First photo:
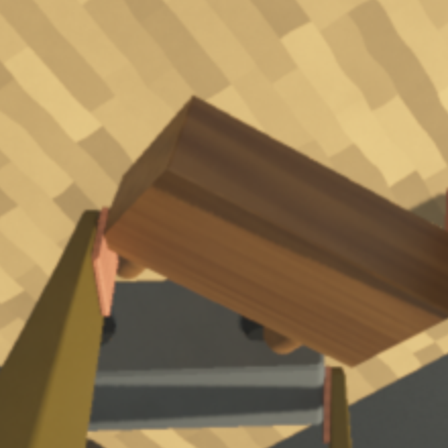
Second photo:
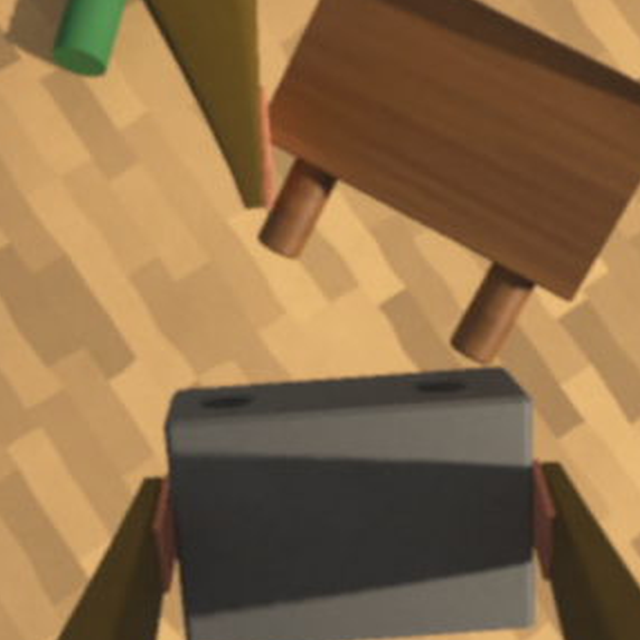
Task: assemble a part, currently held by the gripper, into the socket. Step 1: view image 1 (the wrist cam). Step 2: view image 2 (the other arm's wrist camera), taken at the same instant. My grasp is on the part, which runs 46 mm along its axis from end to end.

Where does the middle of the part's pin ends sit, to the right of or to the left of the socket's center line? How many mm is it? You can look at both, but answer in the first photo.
Right, 6.1 mm
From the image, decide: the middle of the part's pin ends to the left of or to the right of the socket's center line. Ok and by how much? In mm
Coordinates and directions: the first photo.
Right, 6.1 mm
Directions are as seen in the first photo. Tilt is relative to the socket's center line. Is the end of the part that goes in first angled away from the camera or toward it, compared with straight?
away
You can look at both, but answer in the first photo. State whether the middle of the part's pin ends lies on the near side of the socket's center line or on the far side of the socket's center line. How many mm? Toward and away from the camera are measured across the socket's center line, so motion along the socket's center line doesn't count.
Near side, 2.8 mm
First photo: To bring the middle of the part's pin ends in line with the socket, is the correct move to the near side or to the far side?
Far side
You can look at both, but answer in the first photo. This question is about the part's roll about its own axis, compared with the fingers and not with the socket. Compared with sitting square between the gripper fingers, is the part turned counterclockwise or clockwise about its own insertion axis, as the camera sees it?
Clockwise
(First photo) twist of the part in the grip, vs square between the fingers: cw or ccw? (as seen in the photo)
cw
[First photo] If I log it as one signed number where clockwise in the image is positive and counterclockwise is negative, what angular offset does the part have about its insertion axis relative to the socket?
16°
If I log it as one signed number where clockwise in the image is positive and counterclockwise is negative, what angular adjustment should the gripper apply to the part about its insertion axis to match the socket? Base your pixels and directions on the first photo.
-16°
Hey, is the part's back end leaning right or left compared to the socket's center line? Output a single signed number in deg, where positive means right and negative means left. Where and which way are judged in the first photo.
29
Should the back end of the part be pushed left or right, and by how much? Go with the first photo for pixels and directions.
Left, 29°
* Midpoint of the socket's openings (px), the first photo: (177, 323)
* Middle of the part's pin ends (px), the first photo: (203, 299)
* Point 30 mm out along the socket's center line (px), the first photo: (159, 262)
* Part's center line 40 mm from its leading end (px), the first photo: (306, 220)
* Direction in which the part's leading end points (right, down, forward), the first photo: [-0.45, 0.43, 0.78]
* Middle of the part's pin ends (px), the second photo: (371, 301)
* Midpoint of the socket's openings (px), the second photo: (334, 392)
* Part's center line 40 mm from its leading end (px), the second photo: (496, 65)
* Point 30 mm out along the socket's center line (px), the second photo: (323, 205)
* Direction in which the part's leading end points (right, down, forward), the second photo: [-0.45, 0.86, 0.25]
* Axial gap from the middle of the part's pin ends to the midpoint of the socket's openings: 14.7 mm
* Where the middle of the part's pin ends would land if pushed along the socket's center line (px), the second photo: (376, 391)
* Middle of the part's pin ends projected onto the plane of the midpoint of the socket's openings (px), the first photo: (209, 327)
